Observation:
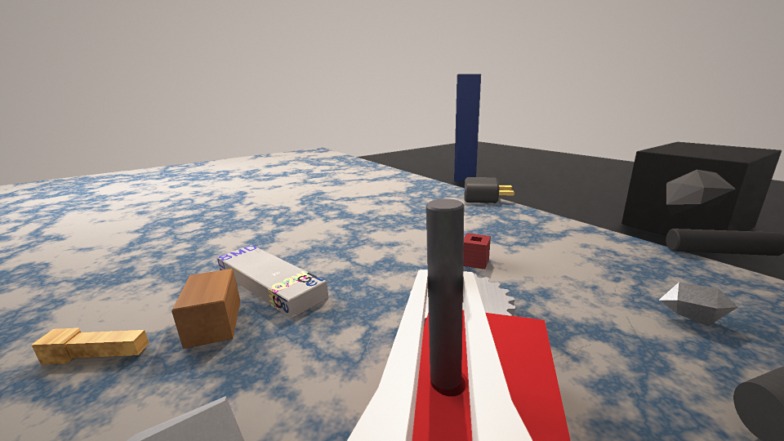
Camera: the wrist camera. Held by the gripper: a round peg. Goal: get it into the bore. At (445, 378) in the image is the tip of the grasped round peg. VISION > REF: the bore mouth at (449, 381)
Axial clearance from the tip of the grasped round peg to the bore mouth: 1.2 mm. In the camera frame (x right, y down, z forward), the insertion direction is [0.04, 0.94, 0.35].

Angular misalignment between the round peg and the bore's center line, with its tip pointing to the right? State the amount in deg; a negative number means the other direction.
1
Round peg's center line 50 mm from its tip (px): (445, 241)
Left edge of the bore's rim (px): (432, 379)
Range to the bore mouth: 13.1 cm
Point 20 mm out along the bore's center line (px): (450, 332)
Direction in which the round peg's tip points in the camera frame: [0.06, 0.94, 0.33]
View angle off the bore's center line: 45°
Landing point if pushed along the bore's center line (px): (445, 381)
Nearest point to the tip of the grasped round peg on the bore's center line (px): (449, 378)
